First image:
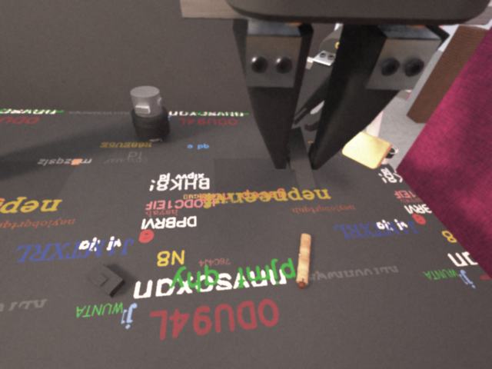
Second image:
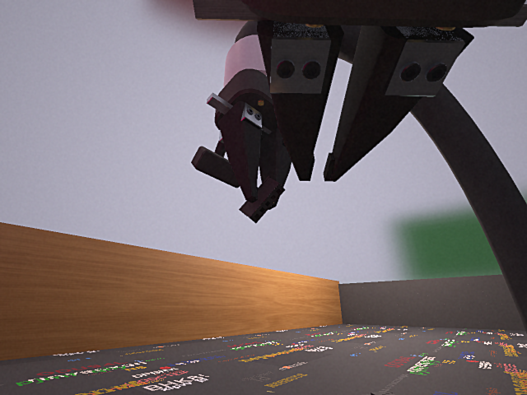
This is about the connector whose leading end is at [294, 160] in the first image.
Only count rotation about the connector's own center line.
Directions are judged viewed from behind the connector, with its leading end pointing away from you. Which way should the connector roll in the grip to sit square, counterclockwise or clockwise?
Clockwise
